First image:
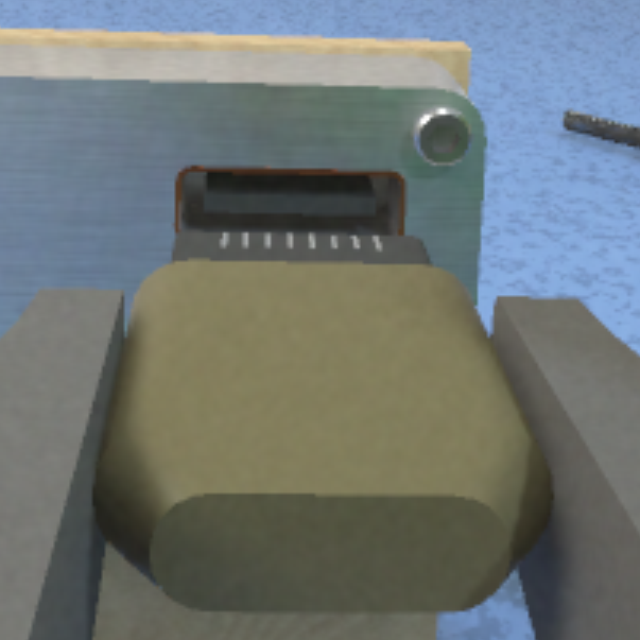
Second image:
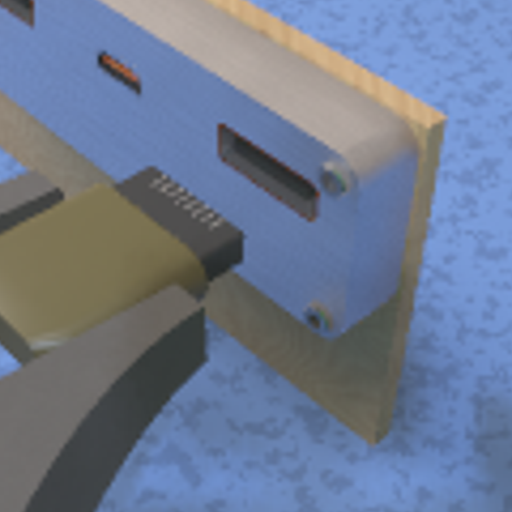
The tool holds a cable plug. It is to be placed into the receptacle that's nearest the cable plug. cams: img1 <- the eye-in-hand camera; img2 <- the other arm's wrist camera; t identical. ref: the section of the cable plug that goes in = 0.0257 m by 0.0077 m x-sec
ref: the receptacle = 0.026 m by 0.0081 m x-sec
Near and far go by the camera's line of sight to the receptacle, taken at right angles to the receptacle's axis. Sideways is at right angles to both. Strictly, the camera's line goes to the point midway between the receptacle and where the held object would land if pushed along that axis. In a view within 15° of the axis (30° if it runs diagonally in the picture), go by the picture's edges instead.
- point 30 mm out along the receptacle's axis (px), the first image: [304, 323]
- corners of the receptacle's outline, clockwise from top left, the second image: [220, 123], [316, 188], [313, 221], [219, 156]
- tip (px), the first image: [298, 268]
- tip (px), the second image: [196, 212]
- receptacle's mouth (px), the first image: [290, 206]

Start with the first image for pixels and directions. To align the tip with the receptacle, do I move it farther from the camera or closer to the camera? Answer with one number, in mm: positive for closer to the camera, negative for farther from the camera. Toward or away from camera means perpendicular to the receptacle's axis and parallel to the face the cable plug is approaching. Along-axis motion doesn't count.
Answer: 0.0
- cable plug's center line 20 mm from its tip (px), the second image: [110, 261]
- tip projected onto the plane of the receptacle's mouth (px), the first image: [291, 206]
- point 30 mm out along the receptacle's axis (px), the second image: [145, 241]

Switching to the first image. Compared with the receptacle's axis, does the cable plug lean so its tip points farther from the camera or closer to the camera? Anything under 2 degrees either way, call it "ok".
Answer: ok

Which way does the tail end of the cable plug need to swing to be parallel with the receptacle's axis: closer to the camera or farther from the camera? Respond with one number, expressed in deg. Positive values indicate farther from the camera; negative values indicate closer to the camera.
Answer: 0
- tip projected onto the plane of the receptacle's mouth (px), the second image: [266, 171]
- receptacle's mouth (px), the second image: [266, 171]
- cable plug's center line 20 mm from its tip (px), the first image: [309, 365]

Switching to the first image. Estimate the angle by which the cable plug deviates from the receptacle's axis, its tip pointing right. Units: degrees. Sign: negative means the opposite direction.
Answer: 0

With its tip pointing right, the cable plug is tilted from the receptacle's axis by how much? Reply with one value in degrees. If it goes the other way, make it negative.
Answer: 0
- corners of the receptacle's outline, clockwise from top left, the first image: [181, 171], [401, 176], [398, 241], [179, 237]
